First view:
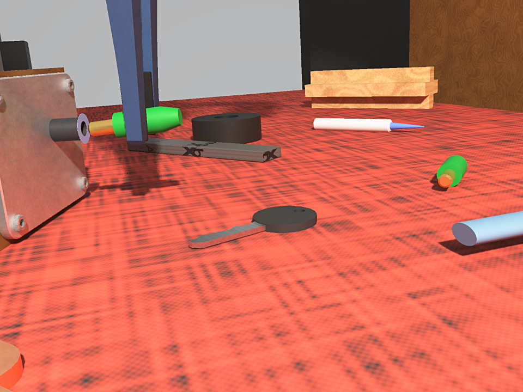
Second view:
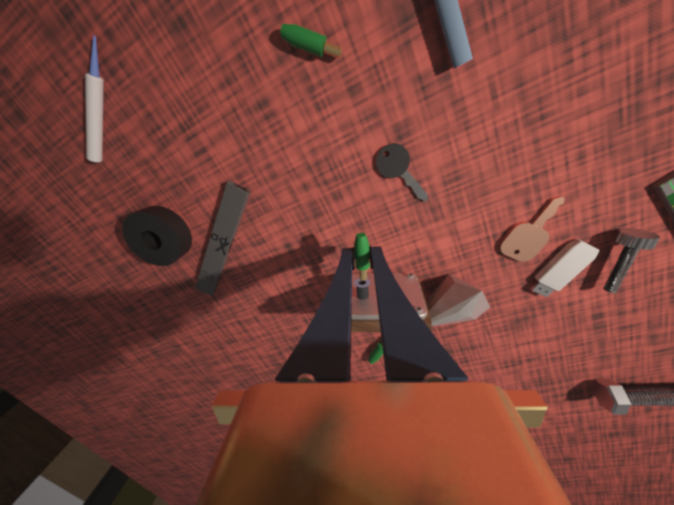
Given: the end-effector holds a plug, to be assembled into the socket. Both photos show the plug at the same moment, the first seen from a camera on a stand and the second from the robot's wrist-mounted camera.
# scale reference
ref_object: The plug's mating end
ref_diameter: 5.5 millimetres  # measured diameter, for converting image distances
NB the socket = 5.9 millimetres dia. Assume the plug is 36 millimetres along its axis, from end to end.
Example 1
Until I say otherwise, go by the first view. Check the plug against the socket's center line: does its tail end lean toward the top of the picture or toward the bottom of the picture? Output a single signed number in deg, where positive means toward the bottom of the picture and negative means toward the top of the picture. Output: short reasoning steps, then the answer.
Tip at (90, 129)
30 mm back along its center line: (164, 119)
If it were straight, that would be at (165, 125)
The difference has a component of 6.7 px toward the top of the picture
At about 2.63 px/mm, that's 6.7 / 2.63 = 2.5 mm
Its tail end leans asin(2.5 / 30) = 5° that way, so its tip points toward the bottom of the picture
Answer: -5
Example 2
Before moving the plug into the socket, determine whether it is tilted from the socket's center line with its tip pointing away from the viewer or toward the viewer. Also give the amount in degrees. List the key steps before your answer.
Tip at (90, 129)
30 mm back along its center line: (164, 119)
If it were straight, that would be at (165, 125)
The difference has a component of 0.3 px toward the viewer
At about 0.66 px/mm, that's 0.3 / 0.66 = 0.5 mm
Its tail end leans asin(0.5 / 30) = 1° that way, so its tip points away from the viewer
Answer: 1° away
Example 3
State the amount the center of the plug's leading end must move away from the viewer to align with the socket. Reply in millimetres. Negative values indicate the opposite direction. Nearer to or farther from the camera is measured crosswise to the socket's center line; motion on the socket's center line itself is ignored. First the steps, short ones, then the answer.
The first view: tip at (90, 129), socket at (83, 128)
The second view: tip at (363, 279), socket at (362, 282)
Let g be the gap along the axis, d the offset away from the first view's camera, and s the offset downward in the first view
s ≈ 0.4 mm
In the first view it looks 2.3 mm out along the axis: 0.92 g + 0.38 d = 2.3
In the second view it looks 1.0 mm across the axis (right is positive): -0.98 d + 0.18 s = 1.0
Solving: g = 2.9 mm, d = -0.9 mm
Answer: 0.9
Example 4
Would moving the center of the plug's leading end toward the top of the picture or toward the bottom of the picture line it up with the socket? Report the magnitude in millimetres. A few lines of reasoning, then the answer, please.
Tip at (90, 129), socket at (83, 128)
Gap along the axis ≈ 2.9 mm
Pushed straight in, it lands at (83, 129)
Its miss has a component of 1.1 px toward the bottom of the picture
Scale that way ≈ 2.58 px/mm
Offset = 1.1 / 2.58 = 0.4 mm
Answer: 0.4 mm up
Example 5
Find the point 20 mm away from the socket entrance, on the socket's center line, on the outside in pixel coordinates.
(133, 126)
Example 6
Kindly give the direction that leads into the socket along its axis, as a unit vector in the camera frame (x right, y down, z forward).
[-1.00, 0.04, 0.08]
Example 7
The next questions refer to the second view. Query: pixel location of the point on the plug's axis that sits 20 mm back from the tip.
(362, 255)
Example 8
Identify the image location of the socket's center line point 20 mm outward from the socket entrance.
(360, 258)
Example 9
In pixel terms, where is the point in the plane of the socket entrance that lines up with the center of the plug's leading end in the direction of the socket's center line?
(363, 282)
